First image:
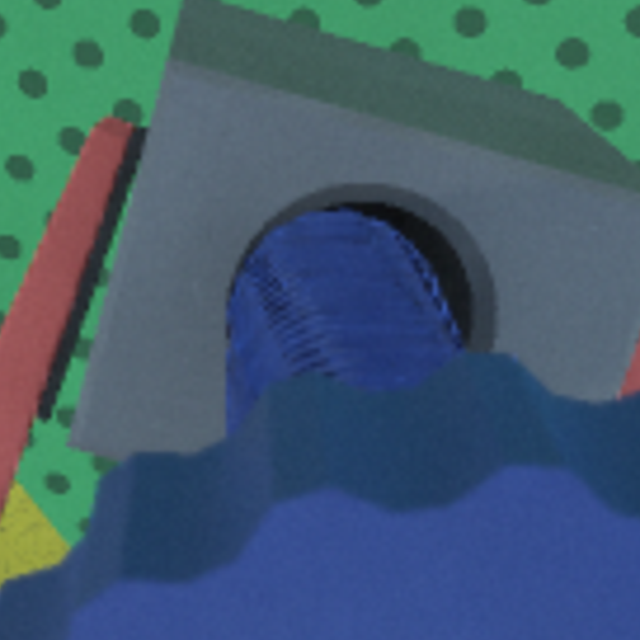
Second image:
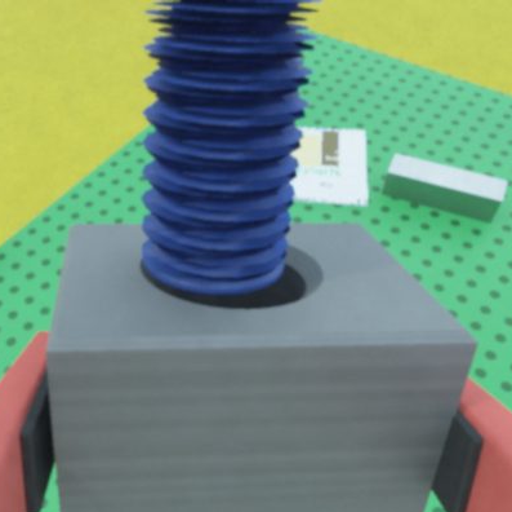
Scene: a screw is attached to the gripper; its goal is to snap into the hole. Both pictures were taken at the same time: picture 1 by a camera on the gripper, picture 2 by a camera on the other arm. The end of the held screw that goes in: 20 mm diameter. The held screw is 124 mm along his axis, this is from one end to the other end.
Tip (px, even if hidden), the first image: [333, 315]
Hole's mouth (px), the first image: [361, 320]
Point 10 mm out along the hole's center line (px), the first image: [367, 344]
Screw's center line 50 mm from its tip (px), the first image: [365, 481]
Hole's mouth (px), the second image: [230, 265]
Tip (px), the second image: [212, 264]
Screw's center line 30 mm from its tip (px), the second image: [231, 21]
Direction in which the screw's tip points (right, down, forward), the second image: [-0.04, 0.87, 0.50]
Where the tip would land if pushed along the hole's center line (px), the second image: [212, 266]
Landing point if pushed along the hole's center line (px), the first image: [333, 314]
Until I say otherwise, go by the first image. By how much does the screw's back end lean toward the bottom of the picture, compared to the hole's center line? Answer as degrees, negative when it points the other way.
1
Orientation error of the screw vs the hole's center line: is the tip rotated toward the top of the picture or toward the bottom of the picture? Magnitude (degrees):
Up, 1°
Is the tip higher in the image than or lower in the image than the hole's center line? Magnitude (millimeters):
Higher, 0.5 mm
